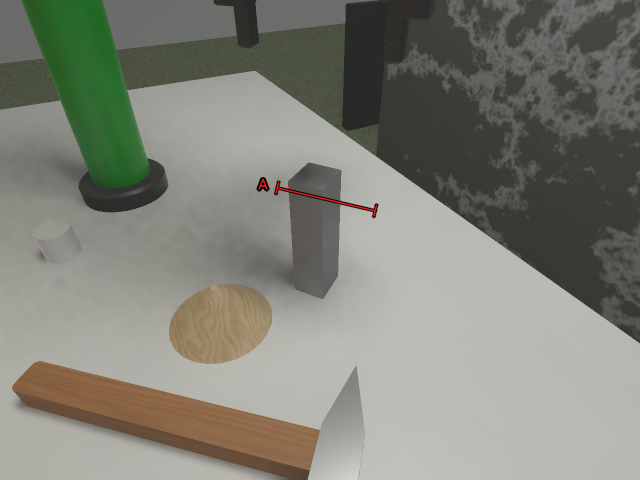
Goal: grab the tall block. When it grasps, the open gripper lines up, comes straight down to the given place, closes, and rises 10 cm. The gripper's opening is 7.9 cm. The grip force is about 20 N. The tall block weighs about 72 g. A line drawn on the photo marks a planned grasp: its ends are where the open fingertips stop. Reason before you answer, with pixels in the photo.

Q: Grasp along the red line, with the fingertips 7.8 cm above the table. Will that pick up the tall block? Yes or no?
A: Open fingertips: (277, 187) and (375, 210)
Way in: clear.
The fingers overlap it by 2.5 cm from their tips.
Width at the pads: 2.5 cm
Once gripped, the pads press on it head-on.
Weight: about 72 g
Center of mass: (316, 234), 1.3 cm horizontally from the middle of where it's gripped
The pads can hold that.
Answer: Yes
